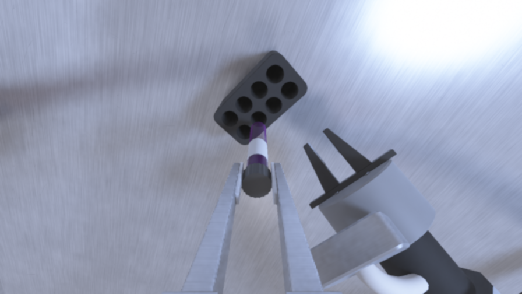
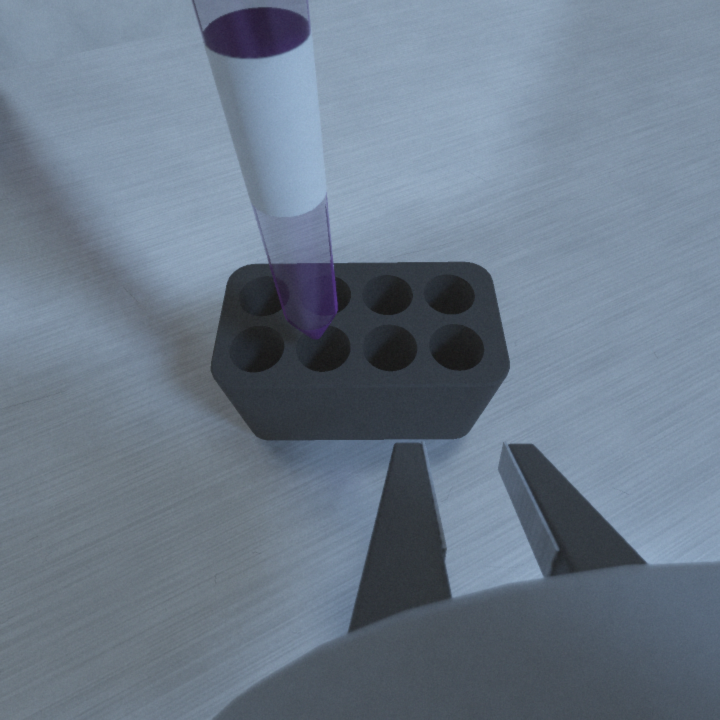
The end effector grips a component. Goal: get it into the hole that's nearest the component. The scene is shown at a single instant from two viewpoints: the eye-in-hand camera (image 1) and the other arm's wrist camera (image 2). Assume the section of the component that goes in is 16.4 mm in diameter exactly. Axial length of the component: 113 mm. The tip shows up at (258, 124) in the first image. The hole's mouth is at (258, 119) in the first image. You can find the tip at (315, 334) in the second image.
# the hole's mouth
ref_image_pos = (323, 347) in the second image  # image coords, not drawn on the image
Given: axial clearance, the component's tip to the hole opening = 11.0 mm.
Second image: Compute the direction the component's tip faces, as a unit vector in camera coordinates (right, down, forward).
[0.01, 0.48, 0.88]
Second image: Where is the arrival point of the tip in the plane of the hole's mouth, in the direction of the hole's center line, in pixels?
(318, 351)
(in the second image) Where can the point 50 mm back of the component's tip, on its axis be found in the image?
(292, 212)
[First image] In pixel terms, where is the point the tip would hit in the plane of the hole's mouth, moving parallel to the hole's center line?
(258, 120)
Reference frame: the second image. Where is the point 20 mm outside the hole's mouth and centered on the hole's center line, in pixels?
(317, 314)
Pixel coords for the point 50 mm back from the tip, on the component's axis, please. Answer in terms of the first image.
(257, 143)
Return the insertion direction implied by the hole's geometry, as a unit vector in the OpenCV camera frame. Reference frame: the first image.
[0.00, -0.45, 0.89]
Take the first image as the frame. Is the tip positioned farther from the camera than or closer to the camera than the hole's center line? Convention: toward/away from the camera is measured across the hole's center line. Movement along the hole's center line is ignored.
farther
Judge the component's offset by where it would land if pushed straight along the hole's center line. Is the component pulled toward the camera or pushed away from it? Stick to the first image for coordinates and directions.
pushed
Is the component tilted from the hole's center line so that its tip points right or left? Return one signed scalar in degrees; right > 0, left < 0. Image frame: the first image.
0
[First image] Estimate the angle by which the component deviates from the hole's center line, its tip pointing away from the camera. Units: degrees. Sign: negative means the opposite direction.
0
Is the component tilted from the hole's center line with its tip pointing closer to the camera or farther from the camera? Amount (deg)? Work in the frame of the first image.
0°
